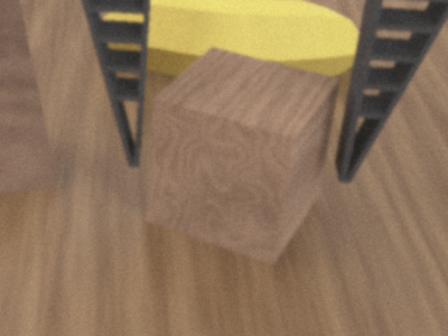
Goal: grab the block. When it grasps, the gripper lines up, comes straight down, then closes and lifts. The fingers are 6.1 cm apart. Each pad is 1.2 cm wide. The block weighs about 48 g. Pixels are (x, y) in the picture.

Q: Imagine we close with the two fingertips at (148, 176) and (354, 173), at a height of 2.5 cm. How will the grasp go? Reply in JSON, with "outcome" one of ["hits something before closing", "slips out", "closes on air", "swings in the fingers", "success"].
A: {"outcome": "slips out"}
